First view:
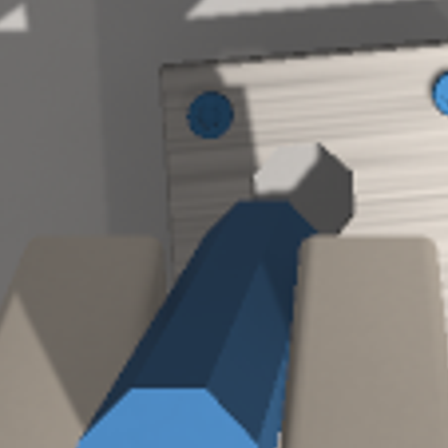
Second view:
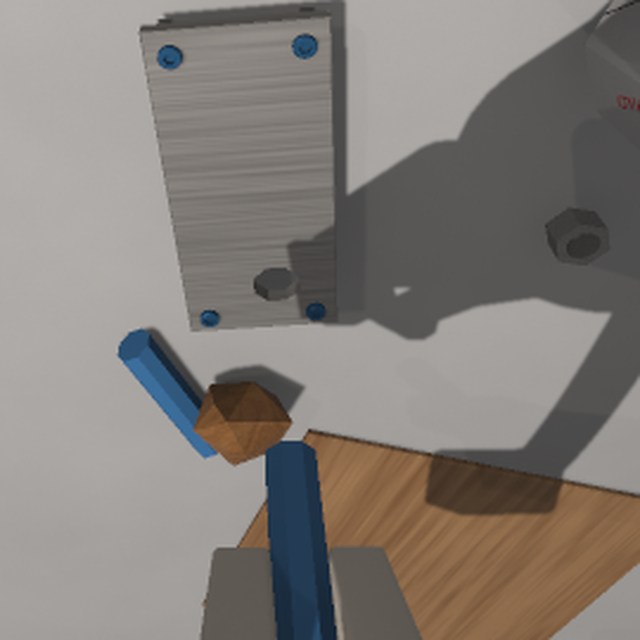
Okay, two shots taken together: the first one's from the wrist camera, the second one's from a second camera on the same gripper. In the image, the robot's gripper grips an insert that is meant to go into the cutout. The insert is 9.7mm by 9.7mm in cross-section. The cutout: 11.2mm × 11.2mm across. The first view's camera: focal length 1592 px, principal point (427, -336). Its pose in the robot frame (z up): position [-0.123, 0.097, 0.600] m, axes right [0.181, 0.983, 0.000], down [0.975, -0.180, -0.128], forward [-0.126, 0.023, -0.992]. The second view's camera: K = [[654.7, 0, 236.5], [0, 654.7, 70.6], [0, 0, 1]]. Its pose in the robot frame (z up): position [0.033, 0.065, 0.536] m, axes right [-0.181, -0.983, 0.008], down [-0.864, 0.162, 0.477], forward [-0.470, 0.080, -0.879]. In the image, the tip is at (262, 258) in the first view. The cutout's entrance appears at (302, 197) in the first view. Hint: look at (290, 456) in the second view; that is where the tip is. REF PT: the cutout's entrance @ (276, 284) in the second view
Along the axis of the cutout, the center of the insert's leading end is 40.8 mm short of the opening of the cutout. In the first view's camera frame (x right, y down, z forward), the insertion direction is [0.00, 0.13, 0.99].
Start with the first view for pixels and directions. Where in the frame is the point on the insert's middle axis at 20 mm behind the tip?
(233, 325)
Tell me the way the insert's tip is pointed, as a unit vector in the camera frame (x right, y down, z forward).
[0.00, 0.13, 0.99]
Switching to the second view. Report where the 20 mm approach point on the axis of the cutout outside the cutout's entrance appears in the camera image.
(281, 354)
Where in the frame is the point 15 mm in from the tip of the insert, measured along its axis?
(297, 541)
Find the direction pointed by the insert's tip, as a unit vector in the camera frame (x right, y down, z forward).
[-0.01, -0.48, 0.88]
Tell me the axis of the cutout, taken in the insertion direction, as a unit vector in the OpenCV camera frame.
[-0.01, -0.48, 0.88]
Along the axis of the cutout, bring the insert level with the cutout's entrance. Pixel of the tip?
(277, 293)
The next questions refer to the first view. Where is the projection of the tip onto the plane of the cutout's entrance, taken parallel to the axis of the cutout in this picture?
(300, 169)
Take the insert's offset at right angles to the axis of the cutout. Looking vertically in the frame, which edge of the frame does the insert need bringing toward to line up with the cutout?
The bottom edge
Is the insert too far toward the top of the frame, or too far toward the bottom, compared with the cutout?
Too far toward the top
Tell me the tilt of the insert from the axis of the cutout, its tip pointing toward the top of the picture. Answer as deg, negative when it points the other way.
0
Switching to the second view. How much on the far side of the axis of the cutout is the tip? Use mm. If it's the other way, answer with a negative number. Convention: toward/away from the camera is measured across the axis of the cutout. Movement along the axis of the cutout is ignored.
3.0
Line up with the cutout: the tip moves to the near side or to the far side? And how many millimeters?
3.0 mm to the near side
